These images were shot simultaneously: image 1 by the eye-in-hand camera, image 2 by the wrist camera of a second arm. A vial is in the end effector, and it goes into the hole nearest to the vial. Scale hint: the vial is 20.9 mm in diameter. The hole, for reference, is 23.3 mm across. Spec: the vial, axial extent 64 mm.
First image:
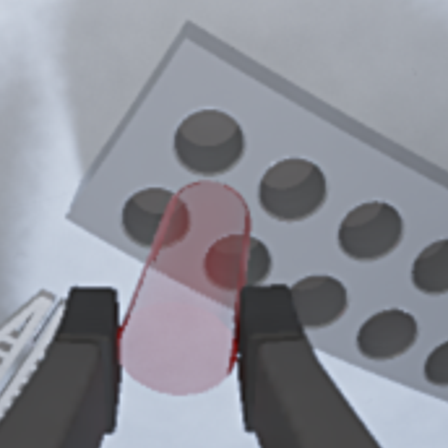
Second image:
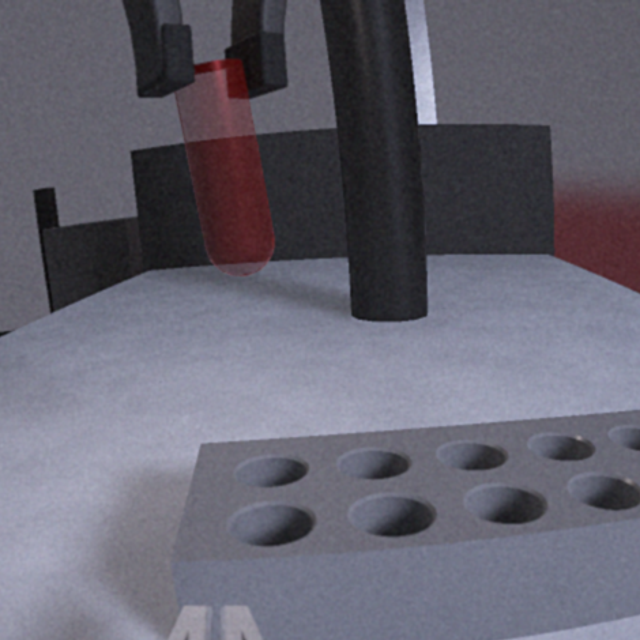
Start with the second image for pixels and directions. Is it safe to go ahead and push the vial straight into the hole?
Not yet. Swing the vial's tail end 5° to the right and 3° away from the viewer, pivoting on its tip. Move the vial 2.8 mm to the right and 4.1 mm toward the viewer. Then push it straight in.

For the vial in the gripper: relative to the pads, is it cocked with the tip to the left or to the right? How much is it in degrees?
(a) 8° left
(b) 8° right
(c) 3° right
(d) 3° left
b

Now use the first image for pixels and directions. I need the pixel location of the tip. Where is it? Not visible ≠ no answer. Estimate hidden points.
(211, 205)

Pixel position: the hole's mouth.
(209, 142)

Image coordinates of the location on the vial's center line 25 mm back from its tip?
(200, 250)

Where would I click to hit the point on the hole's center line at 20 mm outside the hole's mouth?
(209, 163)

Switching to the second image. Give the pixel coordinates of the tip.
(245, 274)

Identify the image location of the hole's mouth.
(271, 469)

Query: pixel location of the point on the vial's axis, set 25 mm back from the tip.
(230, 194)

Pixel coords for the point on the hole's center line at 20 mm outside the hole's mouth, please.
(266, 412)

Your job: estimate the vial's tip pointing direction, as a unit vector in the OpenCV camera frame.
[0.18, 0.91, 0.38]

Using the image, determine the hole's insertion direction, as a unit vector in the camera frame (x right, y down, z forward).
[0.09, 0.94, 0.33]

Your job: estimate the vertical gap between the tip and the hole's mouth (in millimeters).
63.4

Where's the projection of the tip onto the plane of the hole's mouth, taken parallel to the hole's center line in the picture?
(262, 465)

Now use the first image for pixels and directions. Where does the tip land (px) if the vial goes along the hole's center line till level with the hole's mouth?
(208, 128)

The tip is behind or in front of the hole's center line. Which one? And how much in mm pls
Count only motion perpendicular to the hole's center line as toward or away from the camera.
5.0 mm in front

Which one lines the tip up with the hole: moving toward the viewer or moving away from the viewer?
Away
